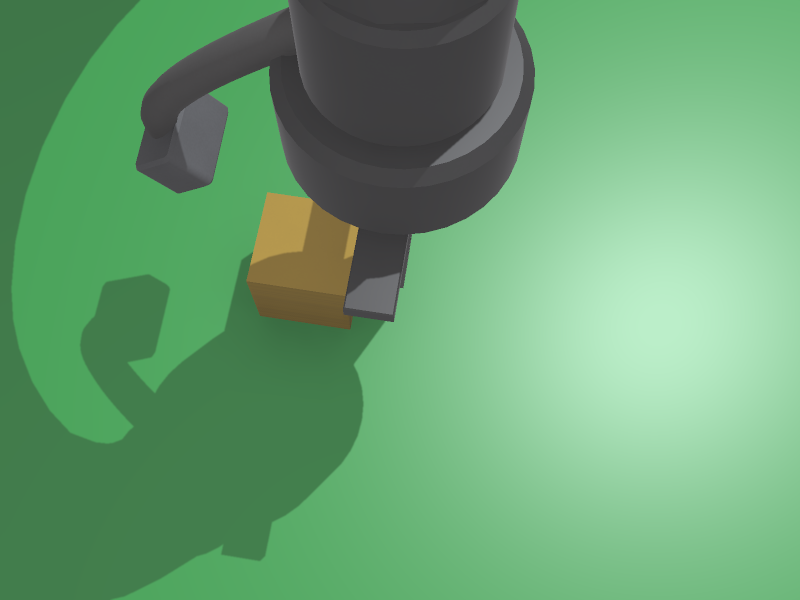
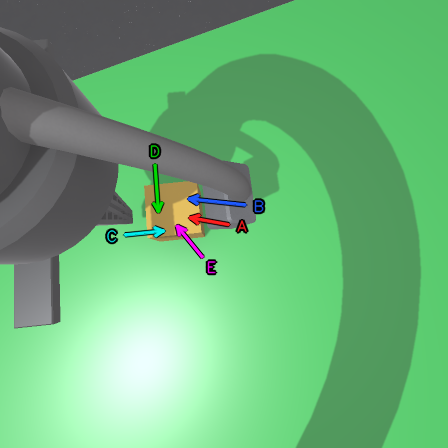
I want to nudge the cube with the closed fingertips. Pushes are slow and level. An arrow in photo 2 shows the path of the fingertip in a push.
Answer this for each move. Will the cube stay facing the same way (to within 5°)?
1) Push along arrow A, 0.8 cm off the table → Yes.
